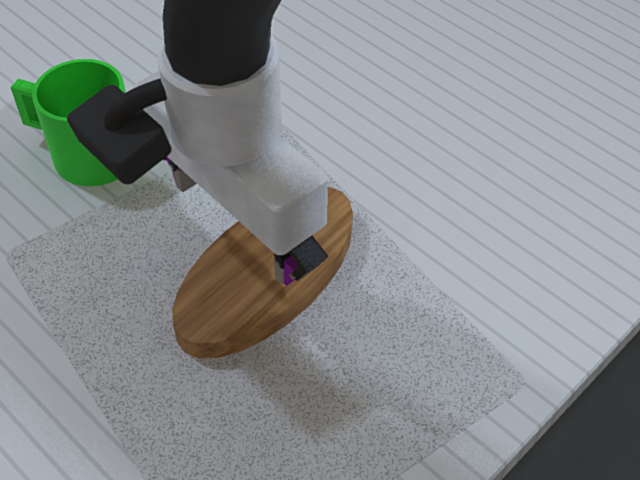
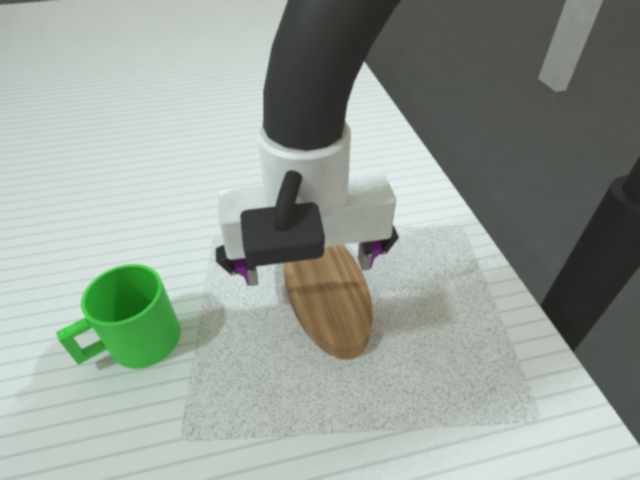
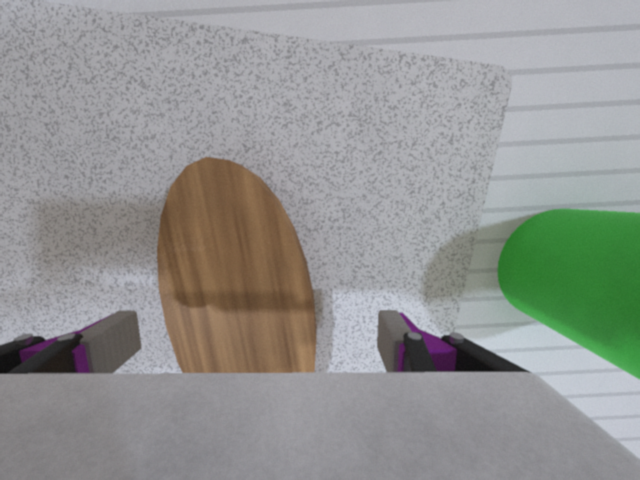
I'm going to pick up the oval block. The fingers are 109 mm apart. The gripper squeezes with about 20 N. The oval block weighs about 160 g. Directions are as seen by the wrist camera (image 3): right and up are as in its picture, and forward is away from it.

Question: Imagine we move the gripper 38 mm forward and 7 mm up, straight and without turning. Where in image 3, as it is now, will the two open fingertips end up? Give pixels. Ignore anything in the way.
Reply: [183, 296] and [363, 296]

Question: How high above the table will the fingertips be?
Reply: 14 mm

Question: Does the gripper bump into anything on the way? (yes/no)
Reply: yes

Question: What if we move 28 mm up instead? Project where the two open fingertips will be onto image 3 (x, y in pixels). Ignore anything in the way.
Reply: [140, 269] and [377, 269]

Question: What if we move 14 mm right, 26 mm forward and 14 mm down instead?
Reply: [198, 338] and [391, 338]

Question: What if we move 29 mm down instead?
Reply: [140, 392] and [377, 391]

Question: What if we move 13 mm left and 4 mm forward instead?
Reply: [118, 326] and [347, 326]

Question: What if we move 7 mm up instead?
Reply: [140, 314] and [377, 314]

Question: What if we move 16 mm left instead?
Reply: [104, 330] and [342, 329]
